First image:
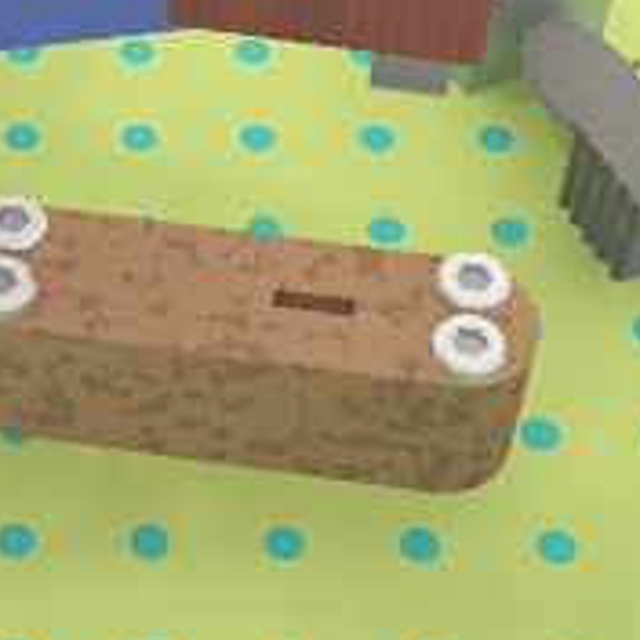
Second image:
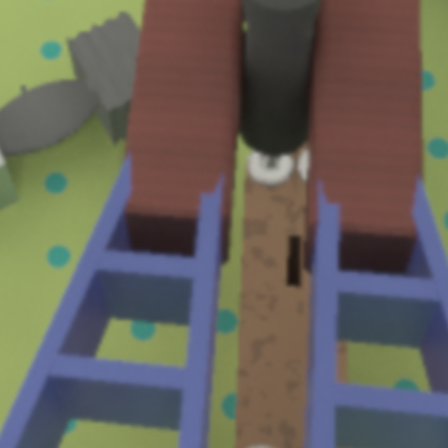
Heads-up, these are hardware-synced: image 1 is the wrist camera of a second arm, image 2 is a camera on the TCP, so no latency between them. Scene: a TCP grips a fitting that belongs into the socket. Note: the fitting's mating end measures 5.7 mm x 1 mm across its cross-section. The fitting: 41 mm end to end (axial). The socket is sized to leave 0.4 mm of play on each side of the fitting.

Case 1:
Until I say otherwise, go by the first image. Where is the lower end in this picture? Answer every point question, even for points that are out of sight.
[407, 87]

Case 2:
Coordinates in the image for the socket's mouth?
[314, 302]

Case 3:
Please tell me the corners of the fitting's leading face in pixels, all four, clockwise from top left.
[369, 77], [448, 88], [446, 98], [367, 87]

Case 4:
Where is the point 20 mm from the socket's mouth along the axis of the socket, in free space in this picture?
[336, 138]

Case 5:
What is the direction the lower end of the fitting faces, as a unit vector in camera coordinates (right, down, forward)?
[0.04, 0.64, 0.77]

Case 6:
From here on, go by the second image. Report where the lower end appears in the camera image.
[272, 145]

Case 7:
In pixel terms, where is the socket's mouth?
[294, 260]

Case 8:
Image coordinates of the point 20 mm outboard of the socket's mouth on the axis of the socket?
[301, 196]

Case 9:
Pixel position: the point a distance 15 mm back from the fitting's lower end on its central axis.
[276, 80]

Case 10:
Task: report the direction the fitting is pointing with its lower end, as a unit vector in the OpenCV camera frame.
[0.09, 0.55, 0.83]

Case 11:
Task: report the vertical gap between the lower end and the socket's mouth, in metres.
0.023

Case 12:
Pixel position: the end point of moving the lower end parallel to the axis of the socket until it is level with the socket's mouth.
[268, 223]

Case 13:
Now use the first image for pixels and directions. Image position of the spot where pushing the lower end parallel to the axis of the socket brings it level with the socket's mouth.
[375, 278]

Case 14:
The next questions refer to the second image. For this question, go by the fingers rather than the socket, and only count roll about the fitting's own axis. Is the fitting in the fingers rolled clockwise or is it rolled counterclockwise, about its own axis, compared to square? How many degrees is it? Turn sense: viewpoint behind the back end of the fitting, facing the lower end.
0°

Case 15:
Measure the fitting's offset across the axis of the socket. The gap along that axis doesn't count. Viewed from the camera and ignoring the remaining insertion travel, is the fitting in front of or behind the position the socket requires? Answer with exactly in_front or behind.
behind

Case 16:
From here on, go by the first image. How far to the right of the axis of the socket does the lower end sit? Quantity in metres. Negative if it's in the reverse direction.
+0.004

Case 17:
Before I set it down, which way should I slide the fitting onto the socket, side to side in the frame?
Left
